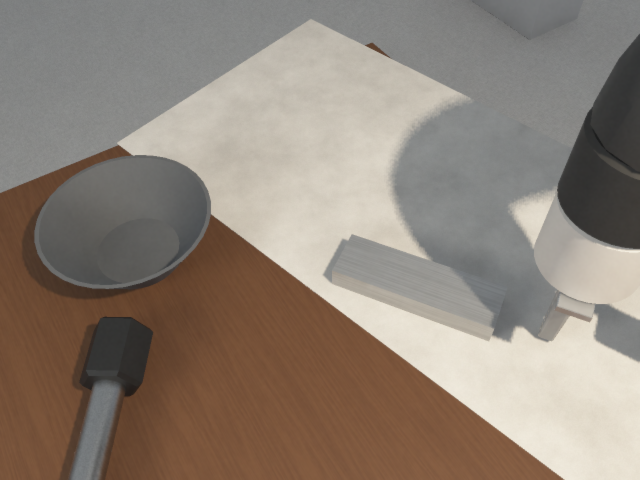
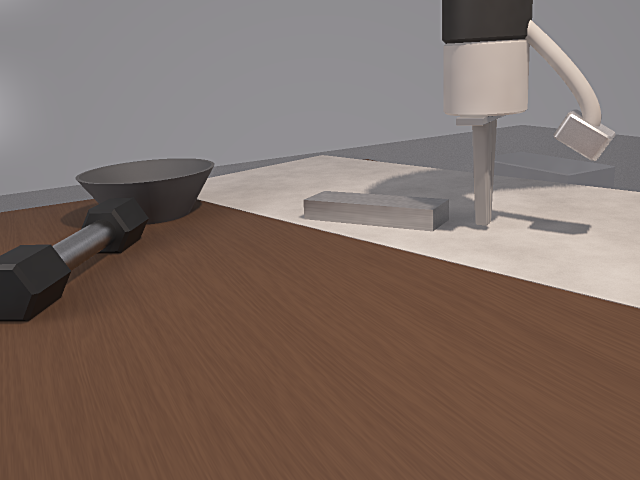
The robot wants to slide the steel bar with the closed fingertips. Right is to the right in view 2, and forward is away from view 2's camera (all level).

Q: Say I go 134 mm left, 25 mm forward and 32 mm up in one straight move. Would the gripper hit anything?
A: Yes.
